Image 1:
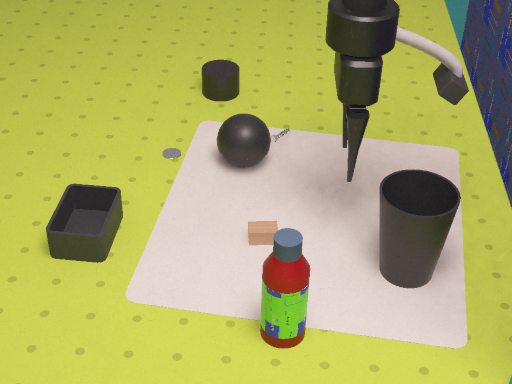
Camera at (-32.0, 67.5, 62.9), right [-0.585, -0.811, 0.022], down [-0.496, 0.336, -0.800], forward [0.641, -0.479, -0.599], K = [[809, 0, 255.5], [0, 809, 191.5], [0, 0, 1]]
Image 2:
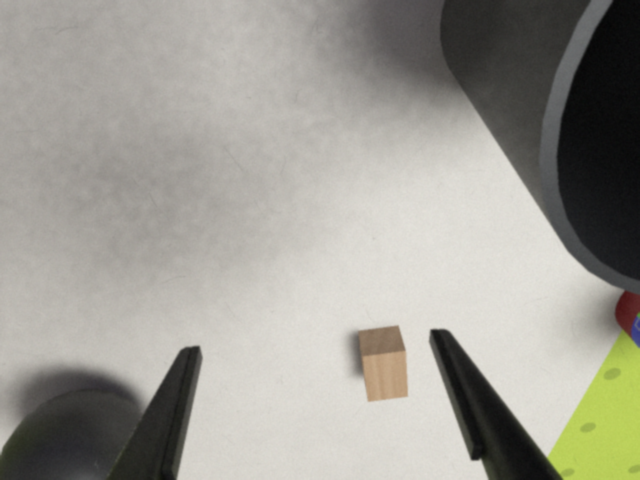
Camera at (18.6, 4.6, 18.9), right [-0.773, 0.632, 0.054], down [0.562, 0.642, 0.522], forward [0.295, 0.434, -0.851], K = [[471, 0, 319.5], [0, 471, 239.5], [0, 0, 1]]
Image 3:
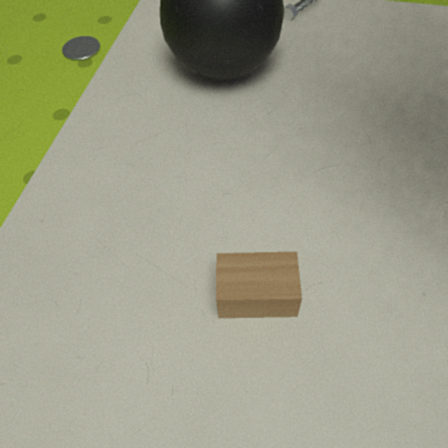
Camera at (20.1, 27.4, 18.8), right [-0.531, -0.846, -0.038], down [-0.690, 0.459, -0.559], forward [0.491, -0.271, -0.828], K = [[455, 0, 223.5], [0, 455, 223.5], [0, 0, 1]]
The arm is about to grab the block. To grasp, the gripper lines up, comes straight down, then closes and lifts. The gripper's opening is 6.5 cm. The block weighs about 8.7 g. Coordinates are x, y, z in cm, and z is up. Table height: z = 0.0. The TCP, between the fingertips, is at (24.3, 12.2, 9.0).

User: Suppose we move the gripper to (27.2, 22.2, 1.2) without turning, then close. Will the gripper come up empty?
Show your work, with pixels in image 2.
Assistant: Open fingertips: (324, 373) and (444, 364)
Their height above the table: 1.2 cm
Way in: clear.
The fingers overlap it by 0.8 cm from their tips.
Width at the pads: 2.1 cm
Once gripped, the pads press on it about 5° from head-on.
Weight: about 8.7 g
Center of mass: (383, 363), 0.2 cm horizontally from the middle of where it's gripped
The pads can hold that.
Answer: No.

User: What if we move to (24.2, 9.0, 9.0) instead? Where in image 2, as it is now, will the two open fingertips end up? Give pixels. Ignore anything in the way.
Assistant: (109, 279) and (364, 262)
